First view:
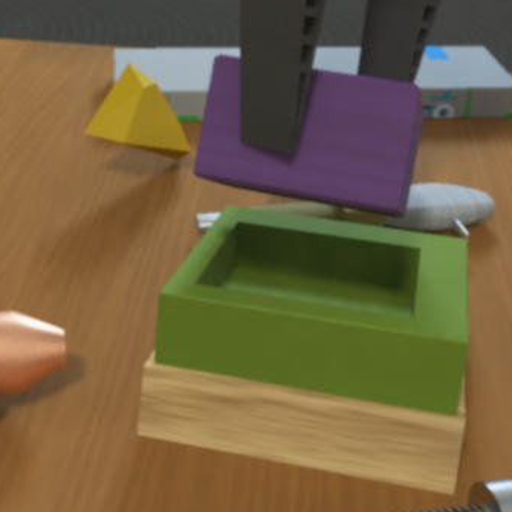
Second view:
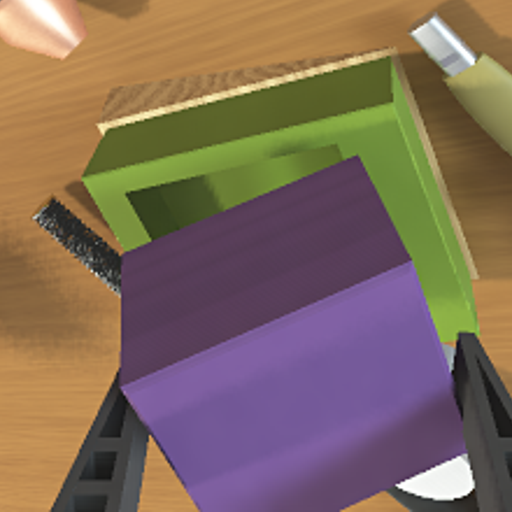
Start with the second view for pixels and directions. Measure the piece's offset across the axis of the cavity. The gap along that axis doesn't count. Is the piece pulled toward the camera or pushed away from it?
pulled

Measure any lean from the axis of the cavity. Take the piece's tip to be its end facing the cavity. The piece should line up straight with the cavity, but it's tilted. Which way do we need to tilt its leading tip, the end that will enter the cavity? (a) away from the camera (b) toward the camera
b

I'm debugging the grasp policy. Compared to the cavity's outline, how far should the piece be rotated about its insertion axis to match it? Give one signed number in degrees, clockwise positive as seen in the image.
-2°

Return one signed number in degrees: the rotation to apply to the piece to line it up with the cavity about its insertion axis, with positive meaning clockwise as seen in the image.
-2

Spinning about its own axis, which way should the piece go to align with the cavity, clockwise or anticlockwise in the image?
It should go anticlockwise.

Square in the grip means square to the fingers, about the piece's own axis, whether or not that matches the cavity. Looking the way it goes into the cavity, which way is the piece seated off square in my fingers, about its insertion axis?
Counterclockwise

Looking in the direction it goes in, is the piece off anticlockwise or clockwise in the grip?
anticlockwise

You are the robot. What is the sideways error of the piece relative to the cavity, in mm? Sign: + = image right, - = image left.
+3.1 mm

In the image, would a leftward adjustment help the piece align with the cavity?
Yes

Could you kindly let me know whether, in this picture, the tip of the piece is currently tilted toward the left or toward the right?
The tip is tilted toward the left.

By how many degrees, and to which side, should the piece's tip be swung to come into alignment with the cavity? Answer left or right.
17 degrees, right
